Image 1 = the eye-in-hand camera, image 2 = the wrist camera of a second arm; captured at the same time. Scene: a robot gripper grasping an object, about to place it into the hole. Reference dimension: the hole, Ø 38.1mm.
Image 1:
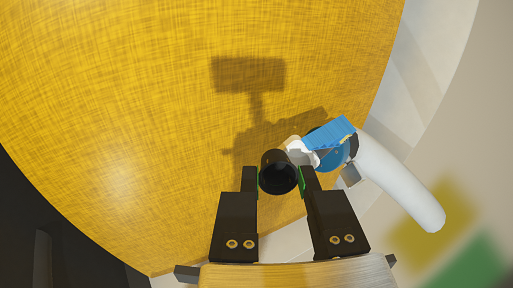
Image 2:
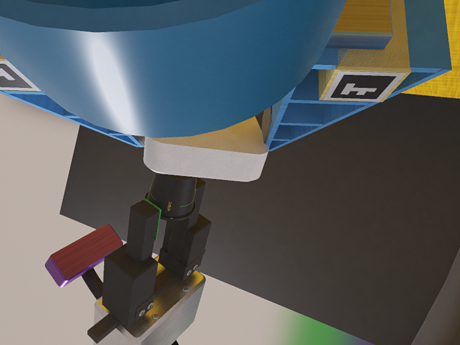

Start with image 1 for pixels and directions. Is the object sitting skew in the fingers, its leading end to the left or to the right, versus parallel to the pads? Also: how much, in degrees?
2° left

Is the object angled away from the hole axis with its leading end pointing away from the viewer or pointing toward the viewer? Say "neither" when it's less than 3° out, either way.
neither

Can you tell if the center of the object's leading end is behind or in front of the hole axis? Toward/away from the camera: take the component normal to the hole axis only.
In front

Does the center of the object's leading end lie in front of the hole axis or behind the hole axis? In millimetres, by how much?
34 mm in front

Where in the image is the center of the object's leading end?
(274, 160)

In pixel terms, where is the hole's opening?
(294, 165)

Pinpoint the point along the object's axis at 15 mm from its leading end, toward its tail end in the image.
(276, 169)

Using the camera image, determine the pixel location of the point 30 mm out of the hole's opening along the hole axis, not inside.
(298, 181)

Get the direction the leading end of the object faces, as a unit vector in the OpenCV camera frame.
[-0.04, -0.44, 0.90]

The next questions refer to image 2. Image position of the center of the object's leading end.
(178, 167)

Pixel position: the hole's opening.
(197, 151)

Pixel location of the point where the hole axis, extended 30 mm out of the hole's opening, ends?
(187, 200)

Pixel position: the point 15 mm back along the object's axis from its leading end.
(173, 187)

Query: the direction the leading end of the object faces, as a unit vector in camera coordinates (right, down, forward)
[0.26, -0.81, -0.52]

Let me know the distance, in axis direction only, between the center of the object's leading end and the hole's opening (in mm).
37

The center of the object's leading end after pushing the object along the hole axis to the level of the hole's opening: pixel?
(188, 113)

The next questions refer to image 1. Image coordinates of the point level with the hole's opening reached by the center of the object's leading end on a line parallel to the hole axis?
(271, 142)
